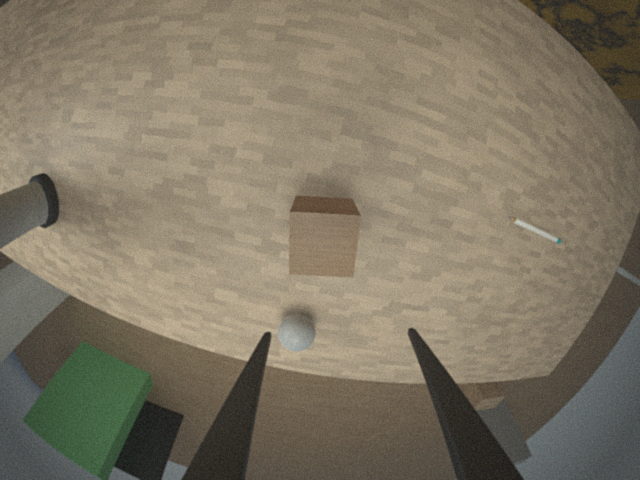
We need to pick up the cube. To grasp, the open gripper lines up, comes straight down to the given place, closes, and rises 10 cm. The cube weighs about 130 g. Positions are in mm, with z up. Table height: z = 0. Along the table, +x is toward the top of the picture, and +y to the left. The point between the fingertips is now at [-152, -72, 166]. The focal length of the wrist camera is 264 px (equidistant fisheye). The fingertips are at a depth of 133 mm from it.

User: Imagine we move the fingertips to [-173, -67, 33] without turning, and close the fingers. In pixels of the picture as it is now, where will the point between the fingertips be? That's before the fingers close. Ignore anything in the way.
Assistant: [326, 258]

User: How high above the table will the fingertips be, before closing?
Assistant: 33 mm

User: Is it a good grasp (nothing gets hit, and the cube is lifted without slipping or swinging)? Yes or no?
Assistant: Yes

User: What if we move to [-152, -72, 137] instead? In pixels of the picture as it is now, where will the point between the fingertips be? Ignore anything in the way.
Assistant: [337, 303]

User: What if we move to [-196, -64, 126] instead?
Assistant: [324, 342]

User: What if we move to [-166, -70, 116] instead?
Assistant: [333, 302]

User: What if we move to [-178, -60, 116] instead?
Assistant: [318, 315]

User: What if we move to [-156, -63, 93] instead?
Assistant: [323, 272]

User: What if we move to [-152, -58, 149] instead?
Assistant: [314, 316]

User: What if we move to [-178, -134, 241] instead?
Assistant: [479, 465]

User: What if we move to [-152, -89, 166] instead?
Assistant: [371, 333]
